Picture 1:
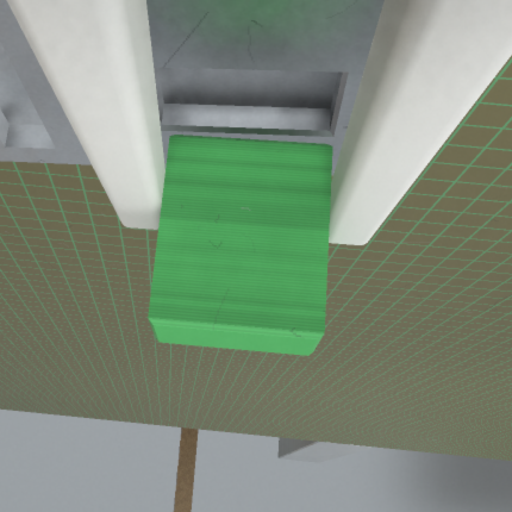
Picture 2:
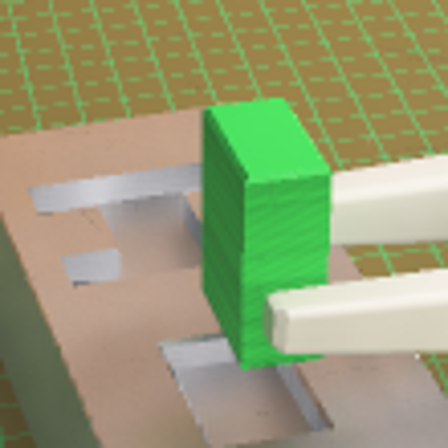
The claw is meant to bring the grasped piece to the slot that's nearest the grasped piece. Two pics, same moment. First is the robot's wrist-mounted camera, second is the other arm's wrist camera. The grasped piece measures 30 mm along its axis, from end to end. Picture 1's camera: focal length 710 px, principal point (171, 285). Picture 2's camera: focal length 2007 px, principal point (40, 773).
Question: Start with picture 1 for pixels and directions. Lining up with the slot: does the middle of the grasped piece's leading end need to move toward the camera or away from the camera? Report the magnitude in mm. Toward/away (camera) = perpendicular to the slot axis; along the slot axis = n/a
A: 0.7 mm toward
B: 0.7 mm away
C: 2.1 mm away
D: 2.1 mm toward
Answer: C
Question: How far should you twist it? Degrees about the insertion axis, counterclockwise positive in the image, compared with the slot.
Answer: +2
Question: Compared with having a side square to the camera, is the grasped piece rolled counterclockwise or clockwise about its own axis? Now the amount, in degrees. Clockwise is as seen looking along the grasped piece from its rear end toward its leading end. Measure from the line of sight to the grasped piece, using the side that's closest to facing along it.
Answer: 0°
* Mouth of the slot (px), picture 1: (244, 104)
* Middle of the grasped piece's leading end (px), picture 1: (249, 155)
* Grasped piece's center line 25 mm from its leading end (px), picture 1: (236, 310)
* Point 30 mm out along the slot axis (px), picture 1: (230, 278)
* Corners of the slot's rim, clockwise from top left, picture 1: (148, 70), (342, 75), (329, 134), (161, 128)
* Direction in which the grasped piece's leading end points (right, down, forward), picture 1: [0.11, -0.95, 0.29]
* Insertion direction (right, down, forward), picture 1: [0.10, -0.95, 0.29]
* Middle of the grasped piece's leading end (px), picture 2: (260, 326)
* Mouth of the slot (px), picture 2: (242, 384)
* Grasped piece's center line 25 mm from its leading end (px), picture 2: (264, 166)
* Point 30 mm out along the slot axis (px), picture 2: (247, 200)
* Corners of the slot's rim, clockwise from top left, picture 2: (161, 344), (269, 327), (329, 426), (214, 445)
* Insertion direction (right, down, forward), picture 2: [0.05, 0.73, 0.68]
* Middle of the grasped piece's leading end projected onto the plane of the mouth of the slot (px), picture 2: (258, 387)
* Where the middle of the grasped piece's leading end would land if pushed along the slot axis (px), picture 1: (253, 97)
